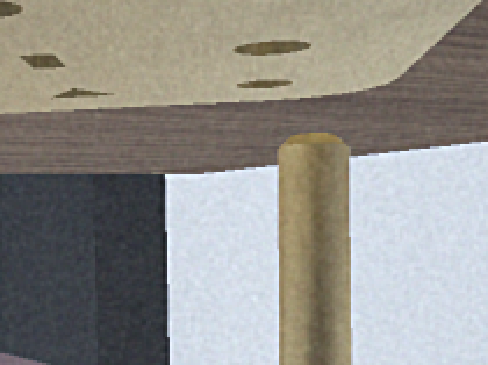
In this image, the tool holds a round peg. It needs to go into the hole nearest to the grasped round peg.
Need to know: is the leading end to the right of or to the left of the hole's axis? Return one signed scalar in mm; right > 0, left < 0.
4
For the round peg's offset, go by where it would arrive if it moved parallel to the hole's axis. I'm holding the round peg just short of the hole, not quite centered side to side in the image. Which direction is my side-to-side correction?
Leftward.
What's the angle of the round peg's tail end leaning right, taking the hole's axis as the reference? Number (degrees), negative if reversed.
-1
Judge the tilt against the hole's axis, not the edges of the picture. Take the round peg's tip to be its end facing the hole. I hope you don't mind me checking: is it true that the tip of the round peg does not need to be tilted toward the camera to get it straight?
No
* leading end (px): [312, 136]
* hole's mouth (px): [271, 48]
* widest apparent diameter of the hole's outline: 78 px
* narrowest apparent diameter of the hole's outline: 14 px
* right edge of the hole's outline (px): [311, 45]
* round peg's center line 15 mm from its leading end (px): [314, 270]
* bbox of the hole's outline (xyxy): [233, 40, 311, 55]
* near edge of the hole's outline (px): [271, 41]
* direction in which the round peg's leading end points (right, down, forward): [0.01, -1.00, 0.07]
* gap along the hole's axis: 10 mm
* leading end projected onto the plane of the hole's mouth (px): [310, 43]
